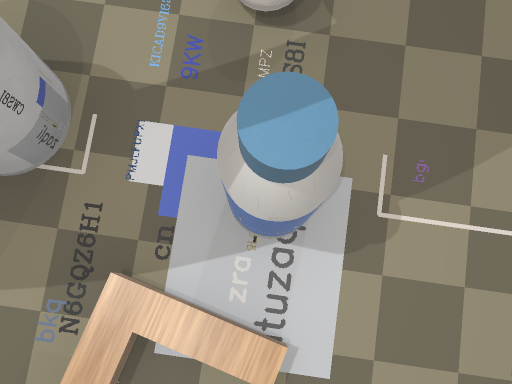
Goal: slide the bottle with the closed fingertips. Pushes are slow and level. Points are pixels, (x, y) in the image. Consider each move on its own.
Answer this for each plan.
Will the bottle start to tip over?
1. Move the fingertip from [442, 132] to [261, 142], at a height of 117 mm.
Yes.
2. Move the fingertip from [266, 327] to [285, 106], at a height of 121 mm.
Yes.
